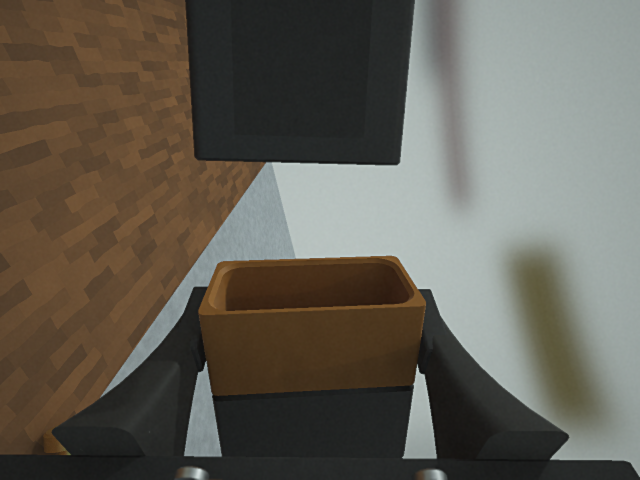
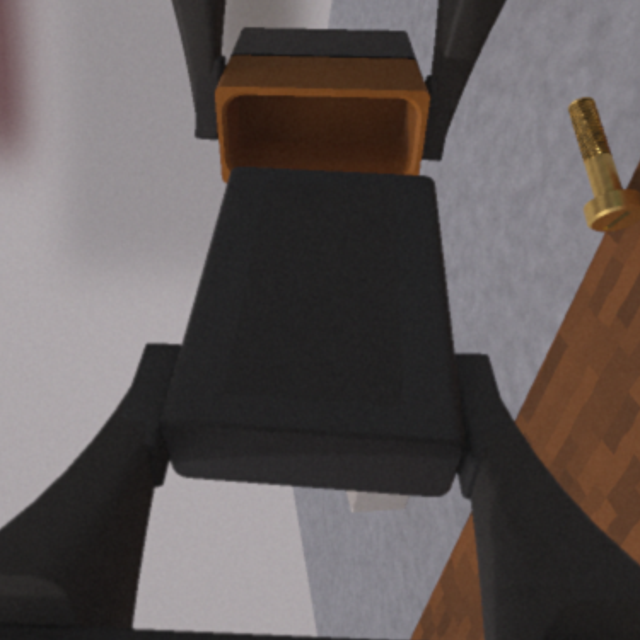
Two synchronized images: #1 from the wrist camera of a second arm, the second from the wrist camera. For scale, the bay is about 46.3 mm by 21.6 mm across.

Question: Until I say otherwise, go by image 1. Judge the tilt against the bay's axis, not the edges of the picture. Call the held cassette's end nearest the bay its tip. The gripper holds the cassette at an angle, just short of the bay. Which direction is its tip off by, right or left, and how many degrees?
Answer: Left, 2 degrees
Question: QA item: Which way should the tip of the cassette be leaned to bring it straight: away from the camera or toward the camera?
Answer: The tip should be leaned 8° away from the camera.
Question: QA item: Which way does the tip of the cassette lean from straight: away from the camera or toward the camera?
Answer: The tip leans 8° toward the camera.
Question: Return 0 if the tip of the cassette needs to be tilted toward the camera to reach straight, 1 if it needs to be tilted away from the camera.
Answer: 1
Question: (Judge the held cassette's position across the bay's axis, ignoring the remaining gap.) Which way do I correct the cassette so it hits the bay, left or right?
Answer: right
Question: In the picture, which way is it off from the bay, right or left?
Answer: left
